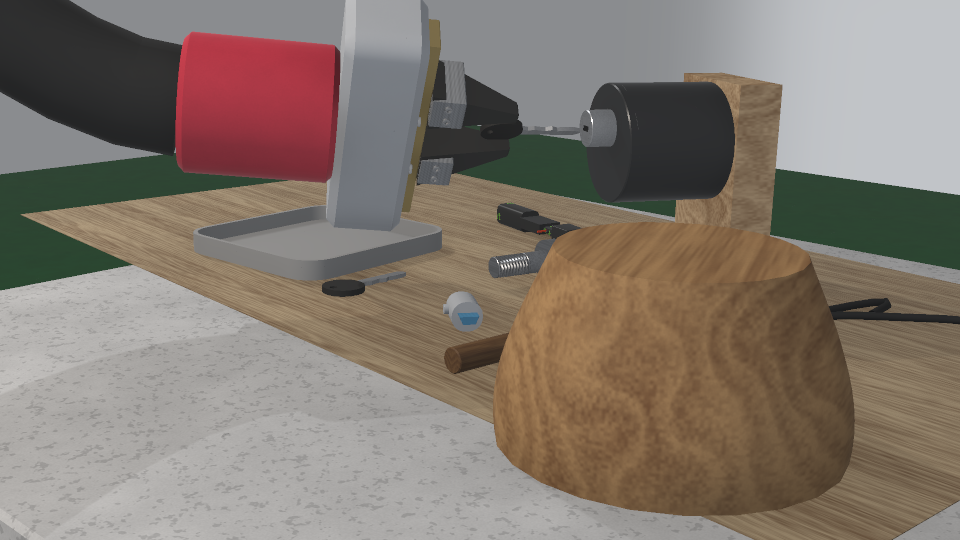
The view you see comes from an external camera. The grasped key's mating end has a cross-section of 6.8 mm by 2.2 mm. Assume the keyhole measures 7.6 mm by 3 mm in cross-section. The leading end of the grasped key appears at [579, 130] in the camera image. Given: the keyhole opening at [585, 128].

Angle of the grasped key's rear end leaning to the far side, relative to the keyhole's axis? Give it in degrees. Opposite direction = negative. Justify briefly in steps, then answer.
If it were straight, the grasped key would be seen about 69° from end-on
It's seen about 70° from end-on
Its rear end leans 70 - 69 = 1° to the far side, so its tip points to the near side
Answer: 1
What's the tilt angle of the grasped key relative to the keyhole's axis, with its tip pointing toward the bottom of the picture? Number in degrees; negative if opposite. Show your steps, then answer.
Tip at [579, 130]
50 mm back along its center line: [488, 129]
If it were straight, that would be at [489, 132]
The difference has a component of 3.7 px toward the top of the picture
At about 1.93 px/mm, that's 3.7 / 1.93 = 1.9 mm
Its rear end leans asin(1.9 / 50) = 2° that way, so its tip points toward the bottom of the picture
Answer: 2
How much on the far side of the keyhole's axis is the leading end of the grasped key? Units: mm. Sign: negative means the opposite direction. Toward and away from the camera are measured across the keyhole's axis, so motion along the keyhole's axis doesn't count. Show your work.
Tip at [579, 130], keyhole at [585, 128]
Gap along the axis ≈ 2.0 mm
Pushed straight in, it lands at [582, 130]
Its miss has a component of 3.2 px to the far side
Scale that way ≈ 0.67 px/mm
Offset = 3.2 / 0.67 = 4.8 mm
Answer: 4.8
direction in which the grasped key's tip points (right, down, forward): [0.97, -0.01, 0.26]
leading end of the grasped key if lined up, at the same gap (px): [582, 128]
